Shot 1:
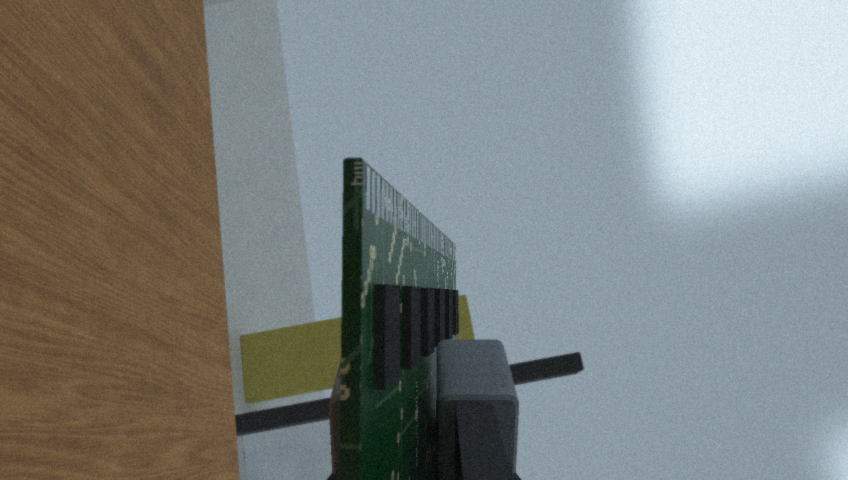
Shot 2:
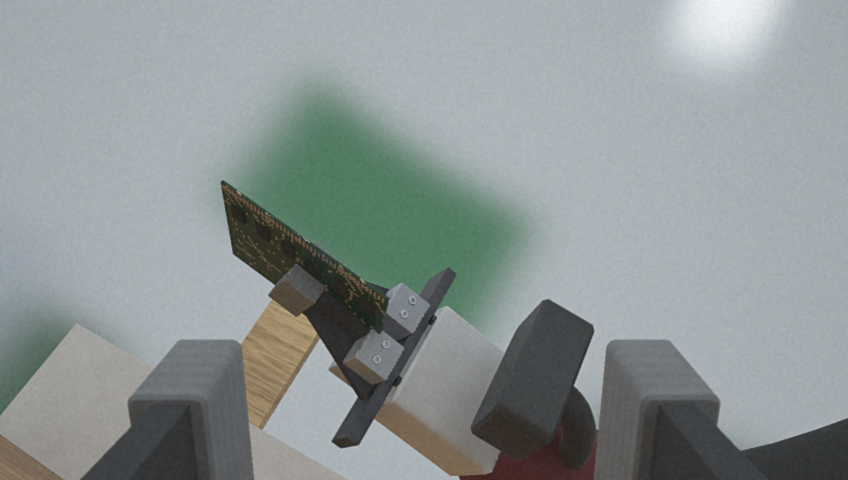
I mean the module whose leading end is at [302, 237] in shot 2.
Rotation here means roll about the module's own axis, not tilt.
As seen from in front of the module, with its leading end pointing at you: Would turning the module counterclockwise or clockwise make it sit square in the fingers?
Counterclockwise

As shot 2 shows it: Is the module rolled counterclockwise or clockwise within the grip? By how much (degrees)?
Clockwise, 8°

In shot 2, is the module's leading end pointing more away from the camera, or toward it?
Toward
